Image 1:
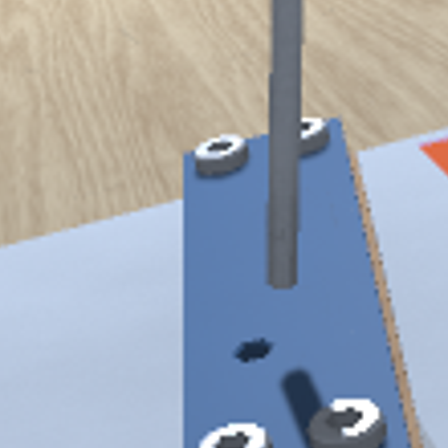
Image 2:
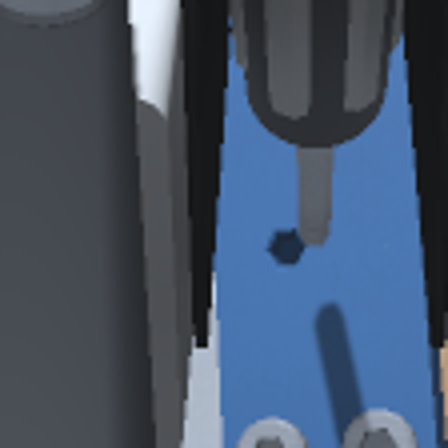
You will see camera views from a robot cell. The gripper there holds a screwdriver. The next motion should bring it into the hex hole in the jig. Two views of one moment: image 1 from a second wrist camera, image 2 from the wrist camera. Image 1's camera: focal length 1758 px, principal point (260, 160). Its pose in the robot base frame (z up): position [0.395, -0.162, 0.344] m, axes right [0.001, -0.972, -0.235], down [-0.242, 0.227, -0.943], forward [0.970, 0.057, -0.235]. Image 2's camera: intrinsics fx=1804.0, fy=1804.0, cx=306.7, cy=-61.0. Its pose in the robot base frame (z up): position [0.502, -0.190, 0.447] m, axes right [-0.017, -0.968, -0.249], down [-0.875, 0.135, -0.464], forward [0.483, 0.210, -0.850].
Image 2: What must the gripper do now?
Tilt the screwdriver's back end 14 degrees to the left and 6 degrees toward the bottom of the picture, pivoting on its tip. Turn it 3 degrees anticlockwise, as seen from its back end. Shift the screwdriver 4.4 mm to the left. Then slide it straight in.
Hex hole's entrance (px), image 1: (253, 350)
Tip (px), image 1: (281, 285)
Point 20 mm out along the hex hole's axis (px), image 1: (203, 171)
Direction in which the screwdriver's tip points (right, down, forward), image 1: [-0.01, 0.95, 0.31]
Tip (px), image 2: (314, 233)
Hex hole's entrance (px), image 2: (285, 249)
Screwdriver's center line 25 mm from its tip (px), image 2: (315, 147)
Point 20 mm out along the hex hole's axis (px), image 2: (227, 214)
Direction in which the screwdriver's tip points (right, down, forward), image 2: [0.00, 0.42, 0.91]
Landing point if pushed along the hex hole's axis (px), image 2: (330, 243)
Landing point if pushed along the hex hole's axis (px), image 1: (296, 340)
